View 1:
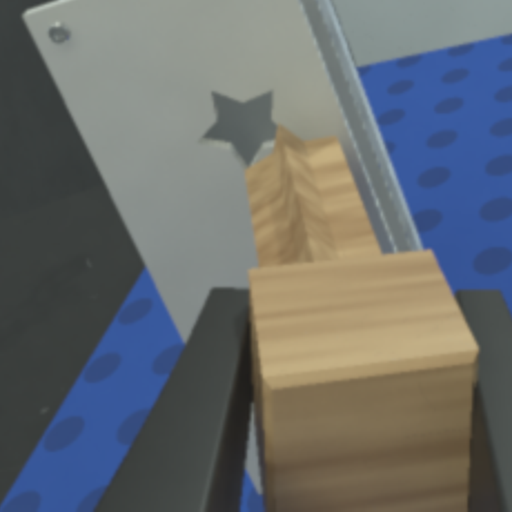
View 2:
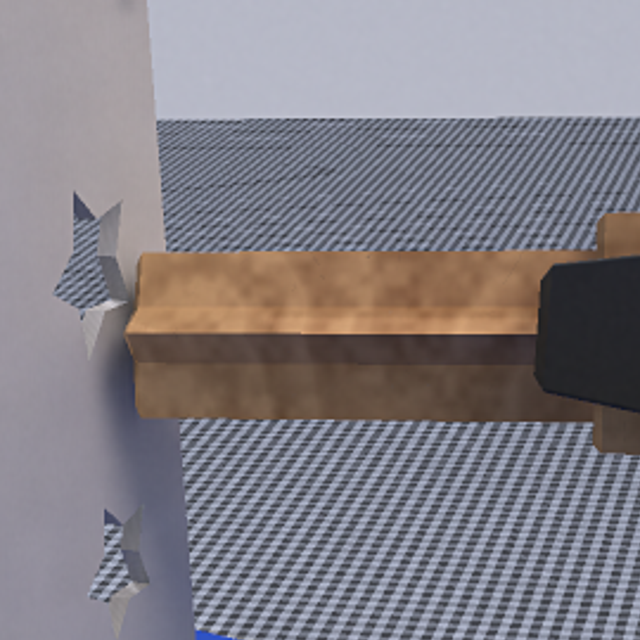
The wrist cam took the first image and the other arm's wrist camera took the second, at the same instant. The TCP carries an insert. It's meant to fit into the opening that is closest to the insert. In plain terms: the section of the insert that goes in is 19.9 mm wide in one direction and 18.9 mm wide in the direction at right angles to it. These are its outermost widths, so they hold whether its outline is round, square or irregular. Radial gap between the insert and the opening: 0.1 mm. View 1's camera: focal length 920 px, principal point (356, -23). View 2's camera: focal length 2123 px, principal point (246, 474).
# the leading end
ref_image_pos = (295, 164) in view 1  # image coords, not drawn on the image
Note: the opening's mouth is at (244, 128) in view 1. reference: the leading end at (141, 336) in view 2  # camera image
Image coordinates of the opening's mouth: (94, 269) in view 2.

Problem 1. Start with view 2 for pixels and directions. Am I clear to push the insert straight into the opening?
No. Swing the insert's tail end 3.0° down in the image and 10.9° closer to the camera, pivoting on its leading end. Roll it 19.1° counterclockwise, as seen from its tail end. Shift the insert 8 mm up in the image and 10 mm closer to the camera. Then push it straight in.
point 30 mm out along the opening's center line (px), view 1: (224, 211)
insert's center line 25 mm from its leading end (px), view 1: (312, 228)
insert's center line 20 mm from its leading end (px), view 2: (303, 336)
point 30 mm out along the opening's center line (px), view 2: (334, 281)
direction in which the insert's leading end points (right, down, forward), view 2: [-0.98, -0.02, 0.20]
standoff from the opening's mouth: 2 mm
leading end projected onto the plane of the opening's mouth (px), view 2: (128, 335)
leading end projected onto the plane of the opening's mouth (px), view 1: (295, 159)
